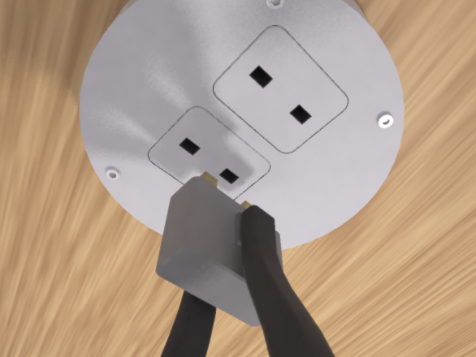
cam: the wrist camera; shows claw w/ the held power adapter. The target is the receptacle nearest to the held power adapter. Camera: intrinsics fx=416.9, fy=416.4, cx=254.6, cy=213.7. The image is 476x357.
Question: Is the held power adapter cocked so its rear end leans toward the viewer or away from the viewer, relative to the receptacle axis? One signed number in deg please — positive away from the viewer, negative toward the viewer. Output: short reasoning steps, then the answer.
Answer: If it were straight, the held power adapter would be seen about 39° from end-on
It's seen about 38° from end-on
Its rear end leans 39 - 38 = 1° toward the viewer, so its tip points away from the viewer
So: -1
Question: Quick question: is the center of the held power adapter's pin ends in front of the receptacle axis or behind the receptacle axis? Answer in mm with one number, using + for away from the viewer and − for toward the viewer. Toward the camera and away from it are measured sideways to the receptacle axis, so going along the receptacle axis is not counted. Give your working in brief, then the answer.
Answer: Tip at (228, 192), receptacle at (209, 161)
Gap along the axis ≈ 11.4 mm
Pushed straight in, it lands at (229, 175)
Its miss has a component of 12.2 px away from the viewer
Scale that way ≈ 1.88 px/mm
Offset = 12.2 / 1.88 = 6.5 mm
So: 6.5
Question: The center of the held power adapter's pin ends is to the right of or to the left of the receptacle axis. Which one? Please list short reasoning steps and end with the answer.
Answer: Tip at (228, 192), receptacle at (209, 161)
Gap along the axis ≈ 11.4 mm
Pushed straight in, it lands at (229, 175)
Its miss has a component of 20.6 px to the right
Scale that way ≈ 2.32 px/mm
Offset = 20.6 / 2.32 = 8.9 mm
So: Right
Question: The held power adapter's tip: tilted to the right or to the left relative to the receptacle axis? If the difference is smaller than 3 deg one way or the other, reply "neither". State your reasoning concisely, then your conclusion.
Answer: Tip at (228, 192)
50 mm back along its center line: (224, 286)
If it were straight, that would be at (223, 287)
The difference has a component of 0.6 px to the right
At about 3.04 px/mm, that's 0.6 / 3.04 = 0.2 mm
Its rear end leans asin(0.2 / 50) = 0° that way
So: neither
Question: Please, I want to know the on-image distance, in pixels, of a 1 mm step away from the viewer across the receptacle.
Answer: 1.9
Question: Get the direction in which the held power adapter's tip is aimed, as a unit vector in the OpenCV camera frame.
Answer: [-0.02, -0.66, 0.75]
